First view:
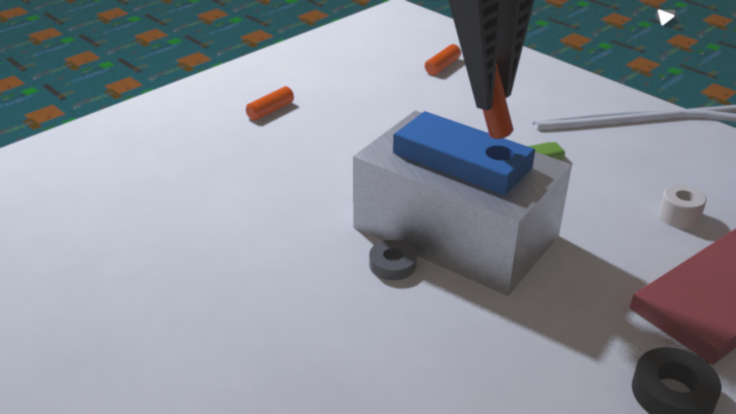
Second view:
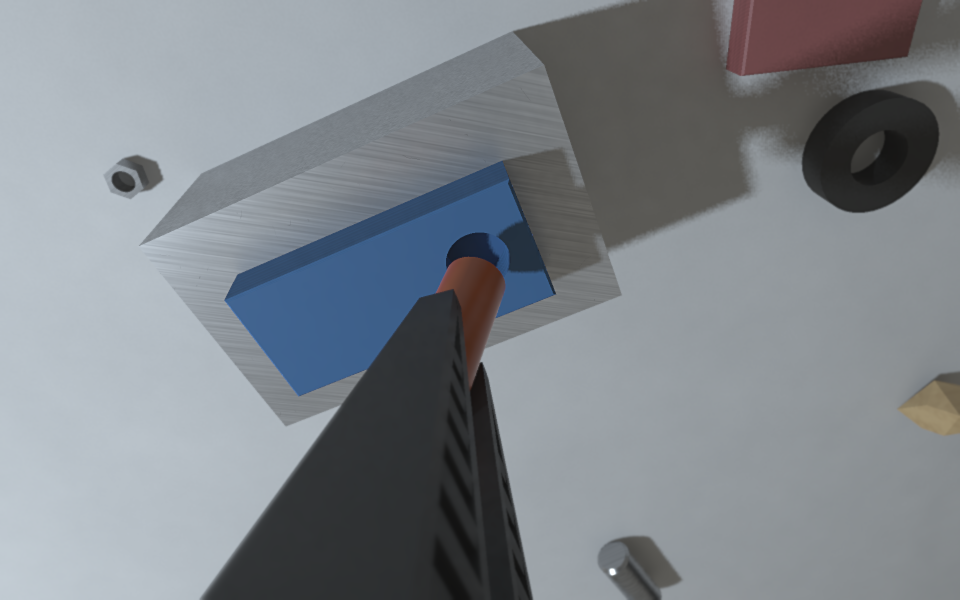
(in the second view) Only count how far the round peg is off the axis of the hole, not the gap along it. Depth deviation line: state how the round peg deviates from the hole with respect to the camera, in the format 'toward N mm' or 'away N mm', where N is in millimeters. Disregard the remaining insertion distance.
toward 1.7 mm
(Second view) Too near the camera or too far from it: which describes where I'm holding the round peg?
Too near the camera.
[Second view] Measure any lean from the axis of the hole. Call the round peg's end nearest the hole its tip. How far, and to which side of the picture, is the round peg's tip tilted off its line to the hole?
21° to the right
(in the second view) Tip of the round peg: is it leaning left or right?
Right.
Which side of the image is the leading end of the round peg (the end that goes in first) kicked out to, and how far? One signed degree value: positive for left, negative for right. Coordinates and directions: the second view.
-21°
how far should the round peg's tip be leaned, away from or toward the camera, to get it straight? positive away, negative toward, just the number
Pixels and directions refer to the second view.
+6°
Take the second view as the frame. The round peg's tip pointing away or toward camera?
toward
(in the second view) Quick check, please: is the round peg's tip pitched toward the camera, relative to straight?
Yes
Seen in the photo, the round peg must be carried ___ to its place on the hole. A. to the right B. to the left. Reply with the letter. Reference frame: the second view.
A
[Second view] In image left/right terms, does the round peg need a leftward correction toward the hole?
No
